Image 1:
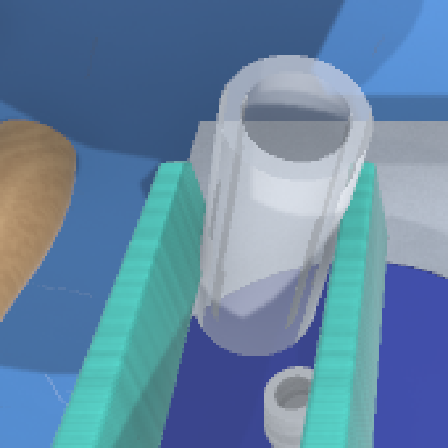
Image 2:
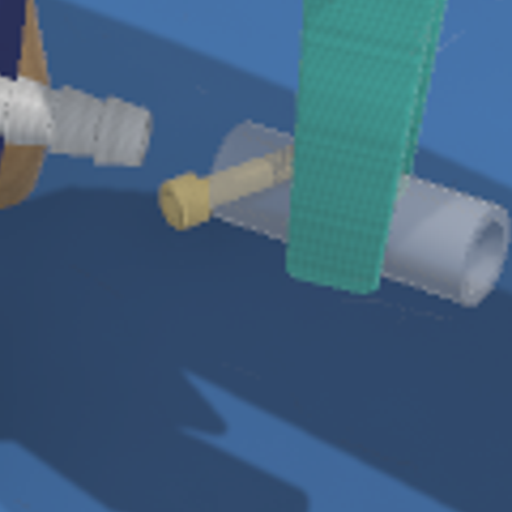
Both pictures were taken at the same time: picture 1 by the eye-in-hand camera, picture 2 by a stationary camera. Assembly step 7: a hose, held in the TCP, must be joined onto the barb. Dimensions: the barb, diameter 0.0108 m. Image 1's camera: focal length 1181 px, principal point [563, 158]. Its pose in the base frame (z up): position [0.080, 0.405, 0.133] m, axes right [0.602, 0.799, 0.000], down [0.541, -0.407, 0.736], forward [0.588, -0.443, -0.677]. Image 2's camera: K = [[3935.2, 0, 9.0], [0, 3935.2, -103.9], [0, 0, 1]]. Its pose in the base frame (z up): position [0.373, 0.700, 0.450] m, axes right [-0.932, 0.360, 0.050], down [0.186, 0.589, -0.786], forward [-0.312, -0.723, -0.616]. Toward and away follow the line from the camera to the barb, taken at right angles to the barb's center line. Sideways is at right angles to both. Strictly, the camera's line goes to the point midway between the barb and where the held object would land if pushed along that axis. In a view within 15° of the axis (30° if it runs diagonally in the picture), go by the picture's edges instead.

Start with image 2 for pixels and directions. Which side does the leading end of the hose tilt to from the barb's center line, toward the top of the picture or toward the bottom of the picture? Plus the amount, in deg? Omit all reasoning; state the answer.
5.6° up

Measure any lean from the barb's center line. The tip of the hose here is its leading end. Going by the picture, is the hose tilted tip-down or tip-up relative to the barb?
tip-up

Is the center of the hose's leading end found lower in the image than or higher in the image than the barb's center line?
Lower

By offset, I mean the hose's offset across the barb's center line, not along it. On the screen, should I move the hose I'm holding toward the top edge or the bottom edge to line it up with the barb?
top

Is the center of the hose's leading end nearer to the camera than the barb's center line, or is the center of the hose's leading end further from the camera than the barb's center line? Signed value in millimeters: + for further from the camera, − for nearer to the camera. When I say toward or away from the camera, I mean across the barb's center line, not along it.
6.4

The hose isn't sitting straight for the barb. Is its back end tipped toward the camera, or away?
Toward

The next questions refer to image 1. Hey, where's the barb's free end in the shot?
[294, 392]

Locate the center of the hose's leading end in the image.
[255, 302]

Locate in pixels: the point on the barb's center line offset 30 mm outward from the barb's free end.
[252, 259]

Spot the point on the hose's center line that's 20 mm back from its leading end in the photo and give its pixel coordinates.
[271, 229]

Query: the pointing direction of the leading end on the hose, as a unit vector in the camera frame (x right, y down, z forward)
[-0.30, 0.53, 0.79]

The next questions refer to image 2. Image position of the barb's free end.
[145, 139]

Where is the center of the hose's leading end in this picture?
[233, 169]

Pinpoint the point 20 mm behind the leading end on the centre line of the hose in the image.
[345, 208]

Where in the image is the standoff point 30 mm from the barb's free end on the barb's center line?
[334, 181]

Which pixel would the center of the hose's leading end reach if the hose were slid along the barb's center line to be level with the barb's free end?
[148, 150]

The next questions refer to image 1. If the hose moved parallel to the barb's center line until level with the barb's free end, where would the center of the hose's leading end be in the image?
[273, 358]
